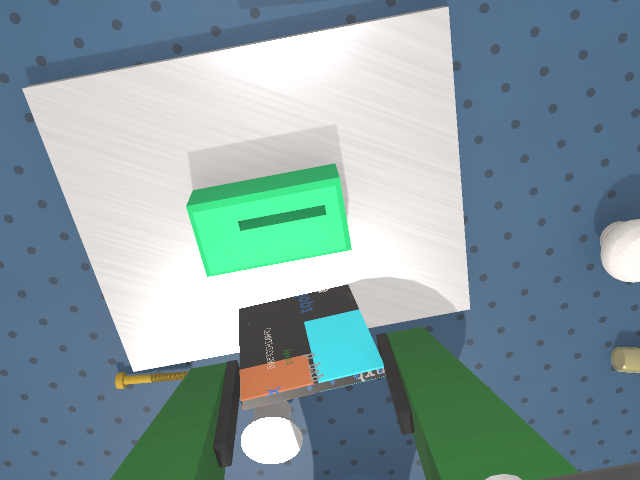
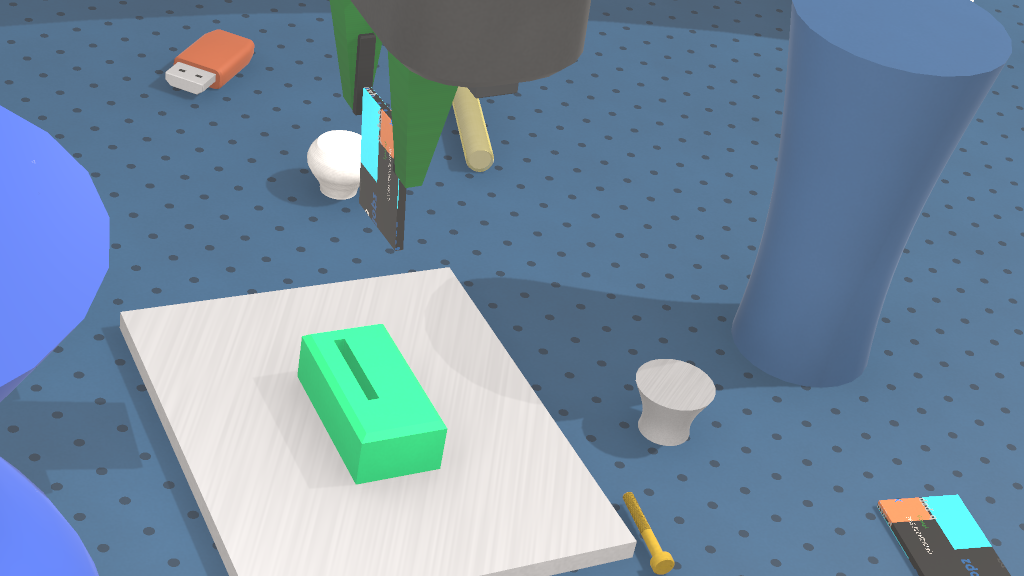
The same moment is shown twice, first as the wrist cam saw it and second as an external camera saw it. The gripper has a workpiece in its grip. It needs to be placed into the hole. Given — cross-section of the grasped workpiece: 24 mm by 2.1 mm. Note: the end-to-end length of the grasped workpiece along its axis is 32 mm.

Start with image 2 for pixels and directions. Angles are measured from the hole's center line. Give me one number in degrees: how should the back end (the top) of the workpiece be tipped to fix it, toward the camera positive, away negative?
+3°
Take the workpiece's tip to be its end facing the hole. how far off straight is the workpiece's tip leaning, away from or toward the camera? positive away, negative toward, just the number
-3°
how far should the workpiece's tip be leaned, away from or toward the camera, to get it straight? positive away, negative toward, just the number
+3°
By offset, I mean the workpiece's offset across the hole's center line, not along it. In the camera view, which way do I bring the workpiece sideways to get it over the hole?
To the left
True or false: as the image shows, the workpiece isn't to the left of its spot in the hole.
True
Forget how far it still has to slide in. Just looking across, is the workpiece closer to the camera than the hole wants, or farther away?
farther away
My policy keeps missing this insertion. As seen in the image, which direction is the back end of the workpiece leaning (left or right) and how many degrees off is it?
Left, 5 degrees
